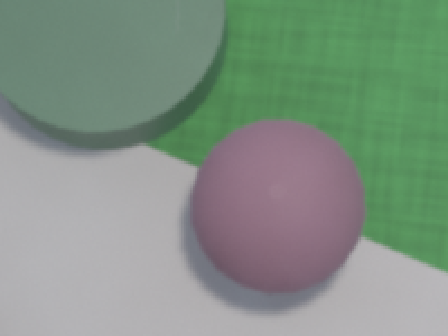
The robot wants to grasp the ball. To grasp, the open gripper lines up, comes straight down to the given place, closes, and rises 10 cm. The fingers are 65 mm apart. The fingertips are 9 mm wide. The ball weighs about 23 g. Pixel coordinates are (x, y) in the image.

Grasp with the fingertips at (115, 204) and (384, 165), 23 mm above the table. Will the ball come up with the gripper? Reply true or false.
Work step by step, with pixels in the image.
Way in: clear.
The fingers overlap it by 19 mm from their tips.
Width at the pads: 41 mm
Once gripped, the pads press on it about 15° from head-on.
Weight: about 23 g
Center of mass: (278, 206), 6 mm horizontally from the middle of where it's gripped
The pads can hold that.
Answer: true
